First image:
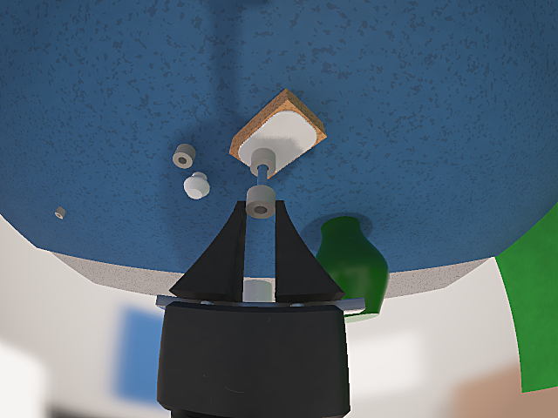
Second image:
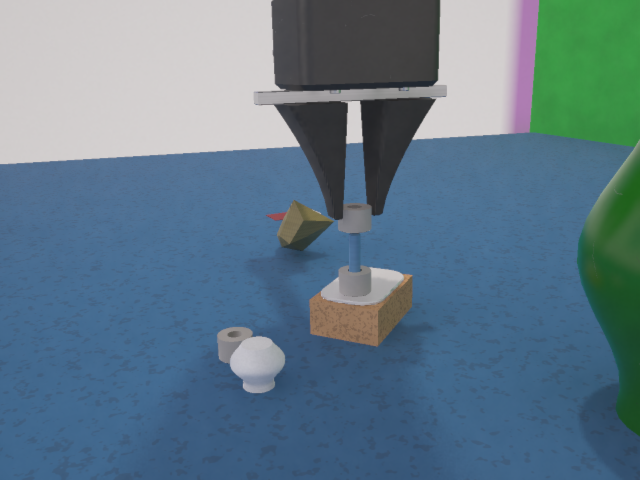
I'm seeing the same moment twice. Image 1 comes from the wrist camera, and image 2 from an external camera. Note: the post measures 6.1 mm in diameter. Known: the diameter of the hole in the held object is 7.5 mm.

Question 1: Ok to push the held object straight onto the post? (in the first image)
Yes. It's lined up and straight, so slide it straight on.

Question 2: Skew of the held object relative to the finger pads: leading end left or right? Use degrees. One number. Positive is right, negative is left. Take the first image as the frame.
0
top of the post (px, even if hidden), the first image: [261, 191]
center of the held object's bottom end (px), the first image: [261, 194]
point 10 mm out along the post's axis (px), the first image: [260, 204]
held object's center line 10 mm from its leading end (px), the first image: [260, 207]
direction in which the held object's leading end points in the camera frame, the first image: [-0.01, -0.80, 0.60]
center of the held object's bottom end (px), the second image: [354, 229]
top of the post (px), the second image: [354, 233]
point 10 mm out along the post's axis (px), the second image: [354, 214]
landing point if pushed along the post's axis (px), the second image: [354, 233]
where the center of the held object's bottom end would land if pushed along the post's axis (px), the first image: [261, 191]

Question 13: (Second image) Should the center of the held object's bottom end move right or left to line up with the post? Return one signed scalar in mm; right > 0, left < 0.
-0.1
